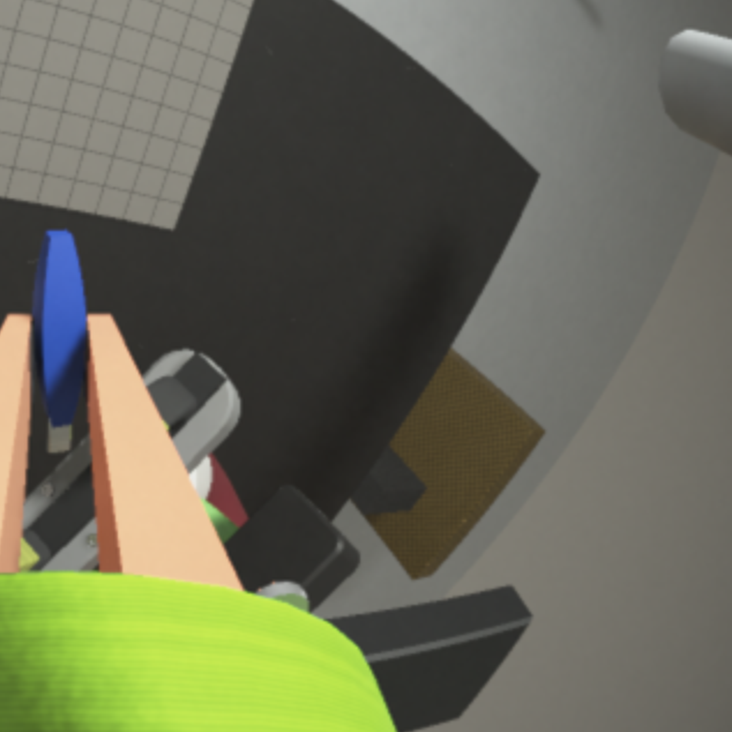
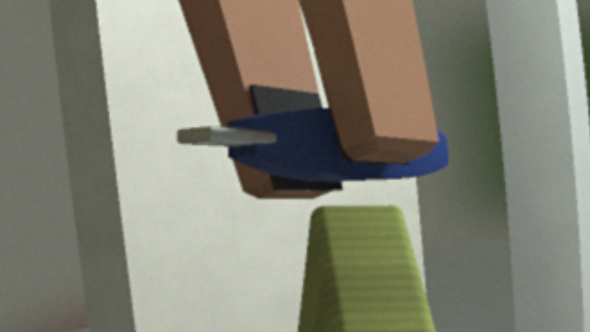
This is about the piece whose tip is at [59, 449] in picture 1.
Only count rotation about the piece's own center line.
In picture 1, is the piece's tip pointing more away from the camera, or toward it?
away

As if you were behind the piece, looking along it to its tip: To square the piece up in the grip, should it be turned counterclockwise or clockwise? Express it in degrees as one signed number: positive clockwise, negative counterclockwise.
16
